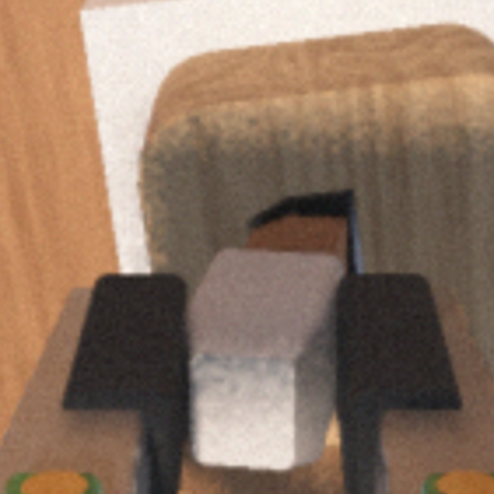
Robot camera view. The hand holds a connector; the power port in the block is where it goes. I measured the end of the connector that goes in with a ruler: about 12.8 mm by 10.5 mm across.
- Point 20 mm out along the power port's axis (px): [311, 321]
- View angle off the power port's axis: 20°
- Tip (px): [299, 269]
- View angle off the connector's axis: 22°
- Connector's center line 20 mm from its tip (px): [271, 340]
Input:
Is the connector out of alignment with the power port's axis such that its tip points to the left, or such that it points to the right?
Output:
Right
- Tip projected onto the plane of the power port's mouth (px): [298, 251]
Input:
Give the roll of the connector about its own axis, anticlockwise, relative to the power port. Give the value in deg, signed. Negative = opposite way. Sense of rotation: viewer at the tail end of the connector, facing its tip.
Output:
-7
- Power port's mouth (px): [306, 256]
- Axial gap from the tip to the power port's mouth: 5.9 mm
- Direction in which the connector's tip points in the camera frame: [0.16, -0.29, 0.94]
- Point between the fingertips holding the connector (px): [261, 342]
